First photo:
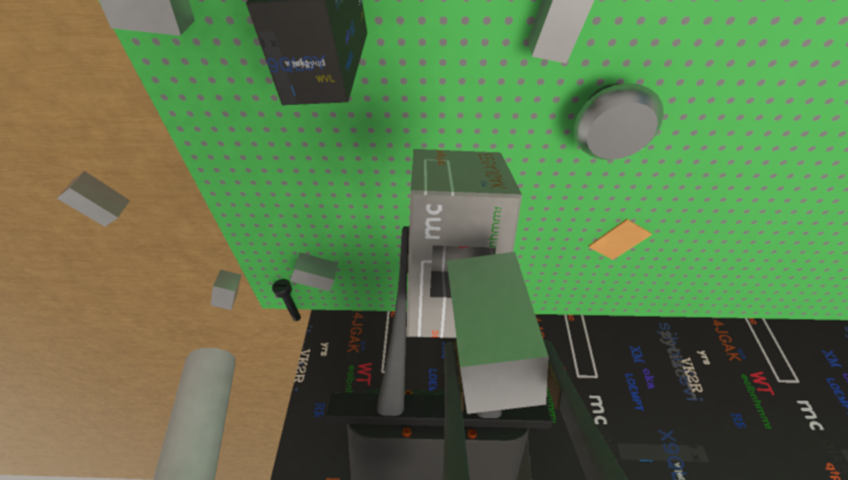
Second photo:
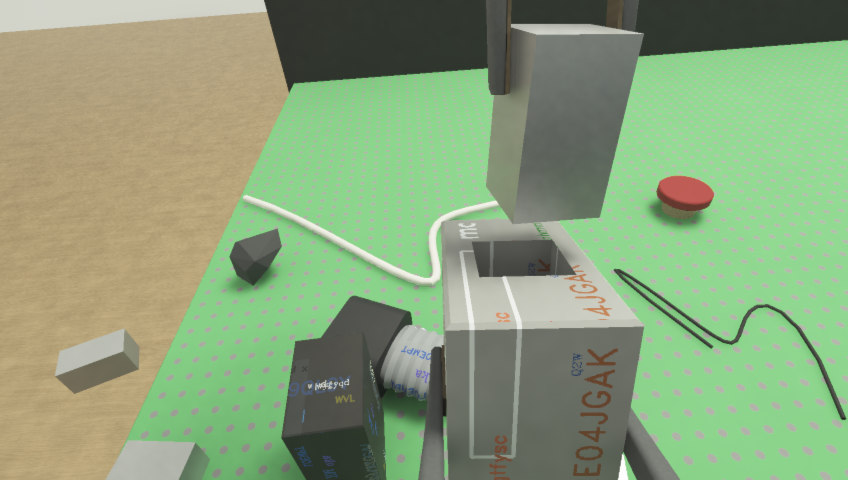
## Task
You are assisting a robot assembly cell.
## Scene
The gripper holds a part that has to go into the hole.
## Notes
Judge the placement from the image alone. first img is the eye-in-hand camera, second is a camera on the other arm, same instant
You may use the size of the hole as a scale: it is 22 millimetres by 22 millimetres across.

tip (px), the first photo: (482, 280)
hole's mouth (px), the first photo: (461, 273)
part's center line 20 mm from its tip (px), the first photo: (492, 328)
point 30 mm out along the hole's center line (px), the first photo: (469, 328)
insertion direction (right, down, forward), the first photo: [-0.01, -0.48, 0.88]
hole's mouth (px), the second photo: (519, 256)
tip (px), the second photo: (539, 201)
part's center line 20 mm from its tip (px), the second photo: (551, 121)
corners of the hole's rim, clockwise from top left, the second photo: (471, 241), (552, 239), (576, 275), (479, 277)
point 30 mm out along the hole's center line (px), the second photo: (524, 134)
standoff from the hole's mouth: 0.013 m
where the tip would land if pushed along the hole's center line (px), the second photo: (536, 247)
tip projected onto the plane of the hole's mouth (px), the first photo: (478, 260)
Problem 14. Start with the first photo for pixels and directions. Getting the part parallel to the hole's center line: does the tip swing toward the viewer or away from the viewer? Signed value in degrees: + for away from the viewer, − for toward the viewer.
+9.8
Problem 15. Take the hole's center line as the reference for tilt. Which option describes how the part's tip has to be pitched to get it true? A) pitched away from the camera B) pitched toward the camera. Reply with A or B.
A
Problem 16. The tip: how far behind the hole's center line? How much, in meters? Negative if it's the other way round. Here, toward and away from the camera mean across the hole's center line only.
-0.004
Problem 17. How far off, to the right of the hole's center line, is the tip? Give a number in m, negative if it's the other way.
+0.007
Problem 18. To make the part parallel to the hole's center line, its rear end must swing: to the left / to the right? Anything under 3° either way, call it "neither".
neither
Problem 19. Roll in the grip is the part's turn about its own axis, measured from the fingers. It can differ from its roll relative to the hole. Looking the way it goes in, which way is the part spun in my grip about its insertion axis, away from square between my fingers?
Counterclockwise
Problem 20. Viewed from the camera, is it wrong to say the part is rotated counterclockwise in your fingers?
No
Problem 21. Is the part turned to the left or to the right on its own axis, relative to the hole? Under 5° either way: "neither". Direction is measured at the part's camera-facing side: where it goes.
left
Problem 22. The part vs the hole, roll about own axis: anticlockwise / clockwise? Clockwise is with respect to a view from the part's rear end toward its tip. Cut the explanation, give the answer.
anticlockwise
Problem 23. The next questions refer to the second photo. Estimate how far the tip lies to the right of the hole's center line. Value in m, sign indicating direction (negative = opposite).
+0.004
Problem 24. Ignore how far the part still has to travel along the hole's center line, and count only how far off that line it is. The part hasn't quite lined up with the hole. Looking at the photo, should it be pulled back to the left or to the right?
It should be pulled back to the left.
